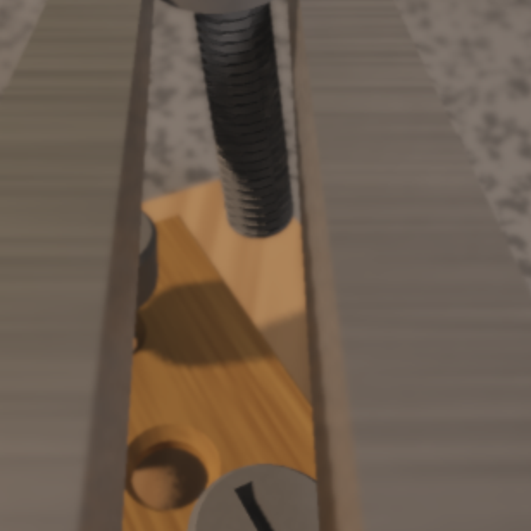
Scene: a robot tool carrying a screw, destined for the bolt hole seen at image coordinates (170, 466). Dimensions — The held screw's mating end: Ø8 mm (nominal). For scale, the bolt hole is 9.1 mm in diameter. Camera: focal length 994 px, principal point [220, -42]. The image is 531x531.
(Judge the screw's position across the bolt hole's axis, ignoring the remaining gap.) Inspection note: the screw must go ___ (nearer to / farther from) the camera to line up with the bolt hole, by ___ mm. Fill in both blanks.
Nearer to, 9.4 mm

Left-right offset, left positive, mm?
-9.8 mm

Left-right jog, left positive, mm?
9.8 mm

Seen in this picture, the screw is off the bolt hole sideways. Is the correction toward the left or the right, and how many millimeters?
Toward the left, 9.8 mm

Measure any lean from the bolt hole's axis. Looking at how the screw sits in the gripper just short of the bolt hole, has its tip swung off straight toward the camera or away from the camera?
Its tip has swung 6° away from the camera.

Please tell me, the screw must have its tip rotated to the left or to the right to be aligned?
To the left.
